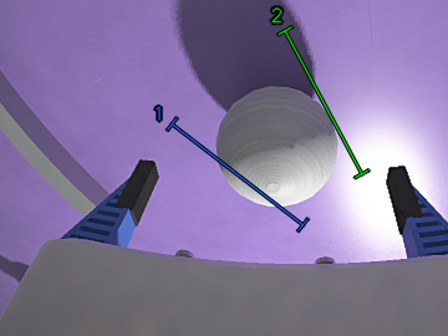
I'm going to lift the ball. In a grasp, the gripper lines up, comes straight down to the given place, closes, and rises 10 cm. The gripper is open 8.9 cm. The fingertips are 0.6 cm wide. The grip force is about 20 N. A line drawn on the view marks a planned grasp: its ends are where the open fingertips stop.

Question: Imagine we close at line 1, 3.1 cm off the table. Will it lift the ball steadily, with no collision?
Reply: No.
